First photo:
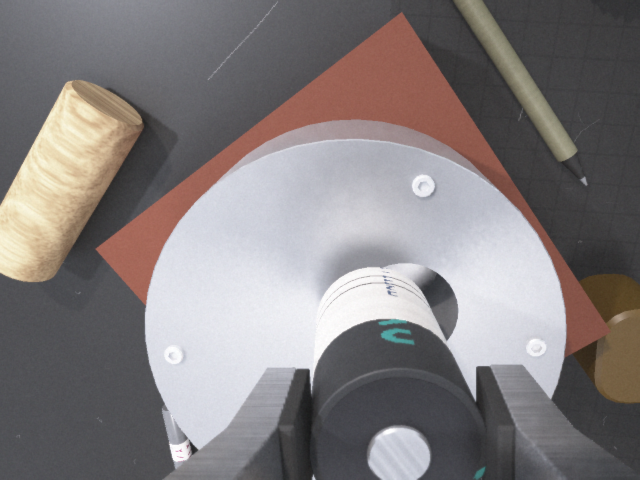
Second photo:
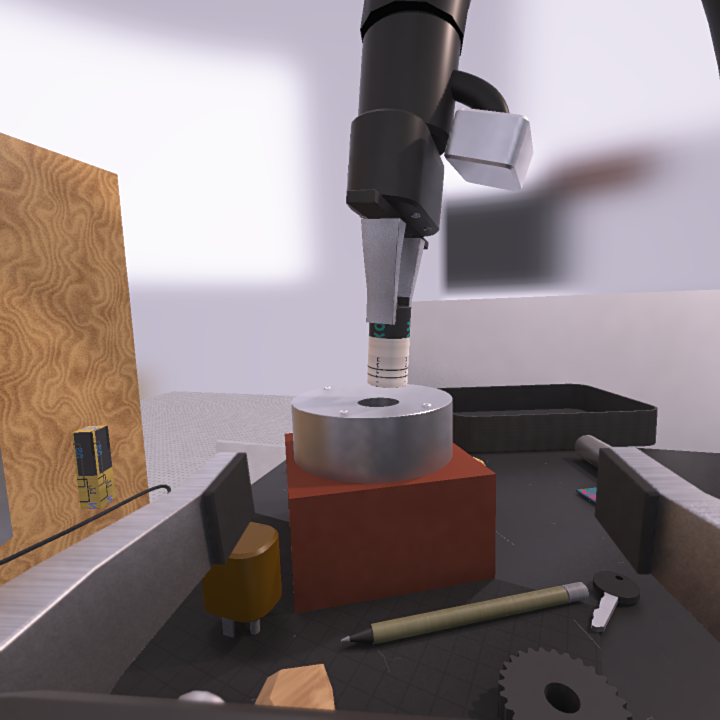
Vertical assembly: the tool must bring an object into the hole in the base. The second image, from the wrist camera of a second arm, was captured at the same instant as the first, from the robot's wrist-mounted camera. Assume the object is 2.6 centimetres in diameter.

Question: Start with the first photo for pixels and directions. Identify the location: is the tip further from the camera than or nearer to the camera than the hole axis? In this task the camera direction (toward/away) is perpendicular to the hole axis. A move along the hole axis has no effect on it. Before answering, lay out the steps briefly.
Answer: The first photo: tip at (373, 321), hole at (403, 313)
The second photo: tip at (387, 383), hole at (378, 402)
Let g be the gap along the axis, d the offset away from the first photo's camera, and s the offset to the right in the first photo
s ≈ -7.4 mm
In the first photo it looks 0.6 mm out along the axis: 0.44 g + 0.89 d + 0.05 s = 0.6
In the second photo it looks 12.0 mm out along the axis: 0.98 g + 0.05 d - 0.21 s = 12.0
Solving: g = 10.9 mm, d = -4.3 mm
Answer: Nearer
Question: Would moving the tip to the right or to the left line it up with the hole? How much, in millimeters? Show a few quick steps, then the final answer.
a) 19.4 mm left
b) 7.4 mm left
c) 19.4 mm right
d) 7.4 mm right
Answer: Tip at (373, 321), hole at (403, 313)
Gap along the axis ≈ 10.9 mm
Pushed straight in, it lands at (372, 301)
Its miss has a component of 30.1 px to the left
Scale that way ≈ 4.05 px/mm
Offset = 30.1 / 4.05 = 7.4 mm
Answer: d
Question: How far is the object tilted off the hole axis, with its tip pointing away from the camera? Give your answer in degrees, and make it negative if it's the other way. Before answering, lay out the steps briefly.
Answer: If it were straight, the object would be seen about 27° from end-on
It's seen about 22° from end-on
Its rear end leans 27 - 22 = 5° nearer to the camera, so its tip points further from the camera
Answer: 5
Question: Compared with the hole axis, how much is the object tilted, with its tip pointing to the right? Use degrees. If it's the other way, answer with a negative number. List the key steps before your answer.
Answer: Tip at (373, 321)
50 mm back along its center line: (398, 452)
If it were straight, that would be at (383, 477)
The difference has a component of 18.6 px to the right
At about 6.95 px/mm, that's 18.6 / 6.95 = 2.7 mm
Its rear end leans asin(2.7 / 50) = 3° that way, so its tip points to the left
Answer: -3
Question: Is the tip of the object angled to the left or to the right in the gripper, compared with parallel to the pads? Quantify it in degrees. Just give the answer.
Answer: 5° left
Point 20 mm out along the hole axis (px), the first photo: (411, 354)
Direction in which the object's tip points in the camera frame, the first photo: [0.03, -0.24, 0.97]
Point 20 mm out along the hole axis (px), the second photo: (377, 371)
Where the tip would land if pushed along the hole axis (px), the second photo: (387, 399)
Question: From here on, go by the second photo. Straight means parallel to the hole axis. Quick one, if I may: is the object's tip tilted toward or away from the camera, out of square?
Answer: Away
